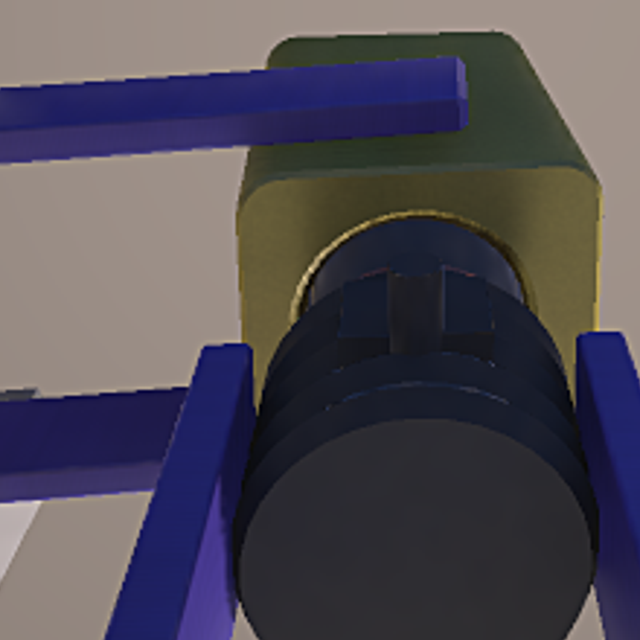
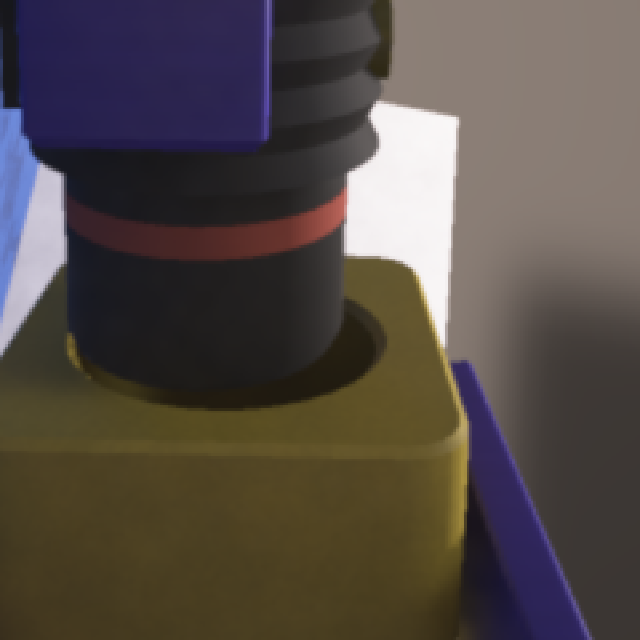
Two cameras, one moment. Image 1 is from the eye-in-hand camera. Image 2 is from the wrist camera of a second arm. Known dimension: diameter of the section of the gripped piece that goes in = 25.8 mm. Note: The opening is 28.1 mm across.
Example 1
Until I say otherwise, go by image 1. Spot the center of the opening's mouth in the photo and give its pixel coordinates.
(415, 326)
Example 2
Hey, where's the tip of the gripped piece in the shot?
(415, 314)
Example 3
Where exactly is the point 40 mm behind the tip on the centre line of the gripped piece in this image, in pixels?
(417, 561)
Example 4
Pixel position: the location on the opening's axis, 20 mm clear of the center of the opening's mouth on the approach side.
(429, 428)
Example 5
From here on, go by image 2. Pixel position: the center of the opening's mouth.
(228, 332)
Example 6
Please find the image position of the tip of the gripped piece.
(206, 322)
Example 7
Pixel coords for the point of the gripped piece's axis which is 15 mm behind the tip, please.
(207, 171)
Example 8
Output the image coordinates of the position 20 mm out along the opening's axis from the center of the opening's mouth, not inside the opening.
(231, 126)
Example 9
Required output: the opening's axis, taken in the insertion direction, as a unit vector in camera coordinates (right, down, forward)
[-0.02, 0.99, 0.15]
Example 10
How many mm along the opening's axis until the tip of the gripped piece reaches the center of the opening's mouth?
1.0 mm
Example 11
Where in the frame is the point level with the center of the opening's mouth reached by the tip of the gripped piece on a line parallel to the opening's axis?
(206, 331)
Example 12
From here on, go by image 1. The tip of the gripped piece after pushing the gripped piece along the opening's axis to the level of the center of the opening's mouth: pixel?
(415, 310)
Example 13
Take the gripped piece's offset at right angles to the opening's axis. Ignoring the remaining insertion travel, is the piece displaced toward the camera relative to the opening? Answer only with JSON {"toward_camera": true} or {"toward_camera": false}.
{"toward_camera": true}
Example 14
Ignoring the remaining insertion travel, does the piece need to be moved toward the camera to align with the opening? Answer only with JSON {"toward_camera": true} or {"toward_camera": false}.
{"toward_camera": false}
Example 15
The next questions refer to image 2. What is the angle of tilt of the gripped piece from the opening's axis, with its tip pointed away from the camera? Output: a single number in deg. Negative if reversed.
3.8
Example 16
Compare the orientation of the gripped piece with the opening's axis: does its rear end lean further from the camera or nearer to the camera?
Nearer
